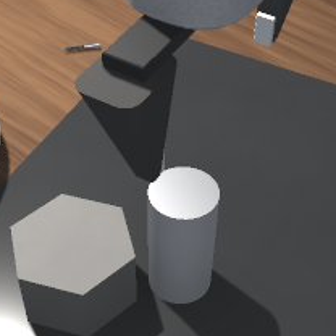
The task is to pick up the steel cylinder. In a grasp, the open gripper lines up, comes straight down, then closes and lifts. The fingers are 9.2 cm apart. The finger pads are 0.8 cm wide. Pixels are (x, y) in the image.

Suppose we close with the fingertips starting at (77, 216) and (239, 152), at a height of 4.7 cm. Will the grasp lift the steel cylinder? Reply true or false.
false
